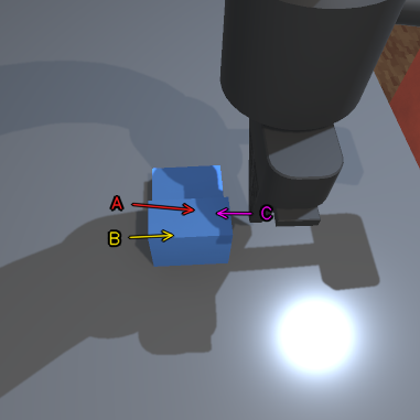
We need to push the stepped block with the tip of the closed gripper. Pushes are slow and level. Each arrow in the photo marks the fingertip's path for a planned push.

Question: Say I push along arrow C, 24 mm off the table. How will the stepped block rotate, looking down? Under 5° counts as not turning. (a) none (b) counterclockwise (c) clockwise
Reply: a
